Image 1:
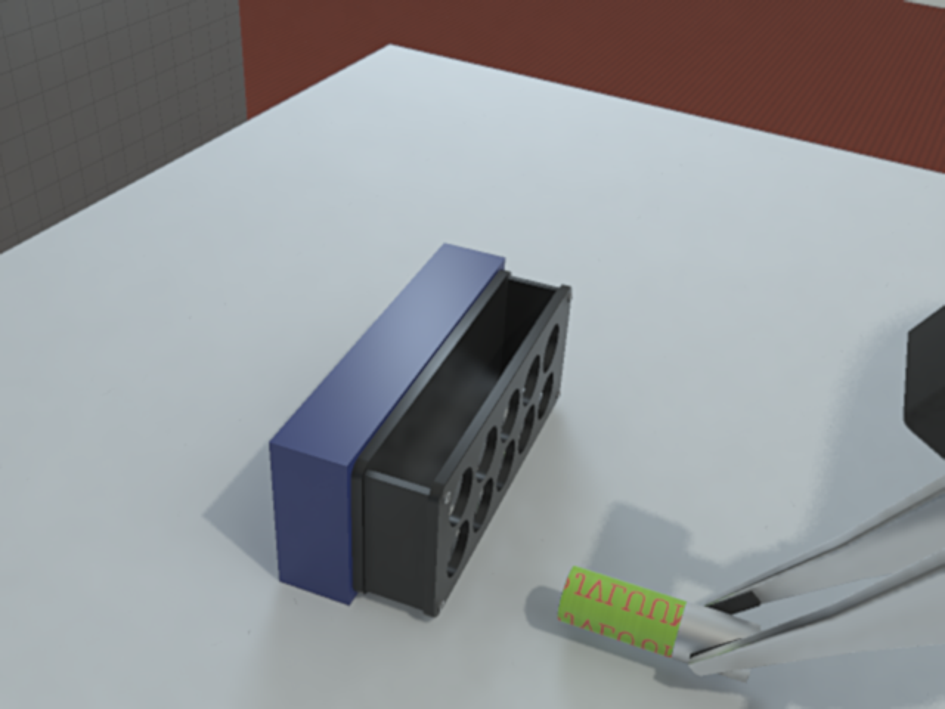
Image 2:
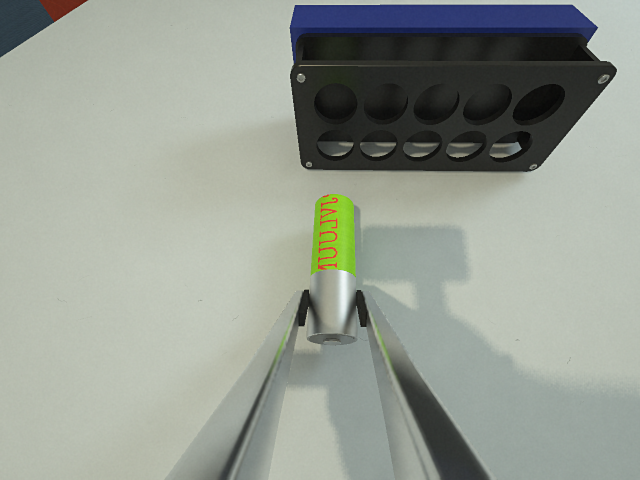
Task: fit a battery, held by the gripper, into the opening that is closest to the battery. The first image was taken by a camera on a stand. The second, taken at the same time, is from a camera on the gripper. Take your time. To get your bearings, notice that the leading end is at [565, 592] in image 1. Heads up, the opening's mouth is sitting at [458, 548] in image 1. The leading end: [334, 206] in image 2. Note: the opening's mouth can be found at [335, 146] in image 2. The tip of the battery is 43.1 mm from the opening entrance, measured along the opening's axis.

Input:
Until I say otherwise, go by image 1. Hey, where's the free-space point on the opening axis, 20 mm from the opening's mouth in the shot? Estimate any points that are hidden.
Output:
[507, 564]
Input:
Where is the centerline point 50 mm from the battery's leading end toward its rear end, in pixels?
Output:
[698, 635]
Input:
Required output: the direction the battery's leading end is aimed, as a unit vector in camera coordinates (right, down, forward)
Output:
[-0.93, -0.25, 0.27]
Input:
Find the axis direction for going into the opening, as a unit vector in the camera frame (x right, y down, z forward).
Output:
[-0.93, -0.25, 0.27]
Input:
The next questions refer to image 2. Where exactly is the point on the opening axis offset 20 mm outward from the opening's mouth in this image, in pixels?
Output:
[334, 169]
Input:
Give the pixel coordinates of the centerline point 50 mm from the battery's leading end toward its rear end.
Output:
[332, 293]
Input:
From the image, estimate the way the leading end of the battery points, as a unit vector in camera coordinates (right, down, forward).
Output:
[0.02, -0.85, 0.53]
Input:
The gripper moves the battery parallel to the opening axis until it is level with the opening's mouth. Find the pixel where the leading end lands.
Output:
[335, 152]
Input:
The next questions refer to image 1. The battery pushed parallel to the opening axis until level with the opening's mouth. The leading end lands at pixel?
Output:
[458, 557]
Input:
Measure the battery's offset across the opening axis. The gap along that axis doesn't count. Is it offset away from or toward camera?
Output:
Away
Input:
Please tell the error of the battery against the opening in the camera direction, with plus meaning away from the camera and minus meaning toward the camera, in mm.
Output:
+3.7 mm
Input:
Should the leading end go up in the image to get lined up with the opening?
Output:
yes
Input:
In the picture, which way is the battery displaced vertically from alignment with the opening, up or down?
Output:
Down
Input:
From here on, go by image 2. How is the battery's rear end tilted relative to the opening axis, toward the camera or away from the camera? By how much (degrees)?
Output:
0°
